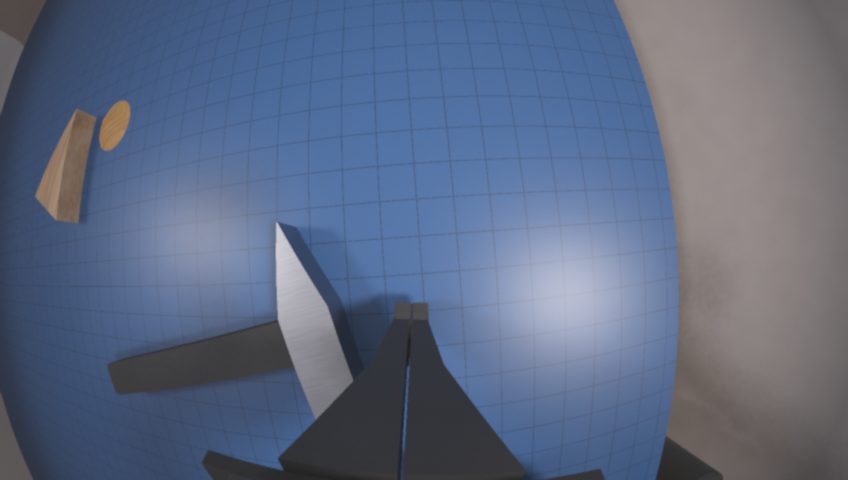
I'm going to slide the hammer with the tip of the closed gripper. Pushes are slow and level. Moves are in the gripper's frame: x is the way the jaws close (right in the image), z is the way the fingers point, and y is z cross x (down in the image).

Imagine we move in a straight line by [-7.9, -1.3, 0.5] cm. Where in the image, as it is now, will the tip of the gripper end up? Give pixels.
[266, 279]

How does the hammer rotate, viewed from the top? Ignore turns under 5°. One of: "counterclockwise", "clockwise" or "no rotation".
counterclockwise
